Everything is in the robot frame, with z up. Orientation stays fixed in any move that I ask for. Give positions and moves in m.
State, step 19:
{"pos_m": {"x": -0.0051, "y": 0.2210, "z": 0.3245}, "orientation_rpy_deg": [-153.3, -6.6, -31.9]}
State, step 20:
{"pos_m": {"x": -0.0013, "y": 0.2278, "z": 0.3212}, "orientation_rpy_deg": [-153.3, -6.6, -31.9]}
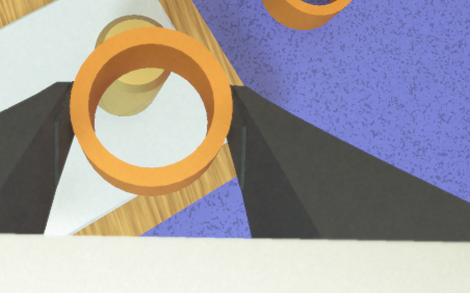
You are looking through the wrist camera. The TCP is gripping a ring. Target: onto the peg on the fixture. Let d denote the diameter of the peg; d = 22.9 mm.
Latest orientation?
[-153.3, -6.6, -31.9]
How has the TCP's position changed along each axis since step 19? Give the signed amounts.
{"x": 0.0038, "y": 0.0068, "z": -0.0033}
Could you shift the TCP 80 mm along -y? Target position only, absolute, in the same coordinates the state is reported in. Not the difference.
{"x": -0.0013, "y": 0.1478, "z": 0.3212}
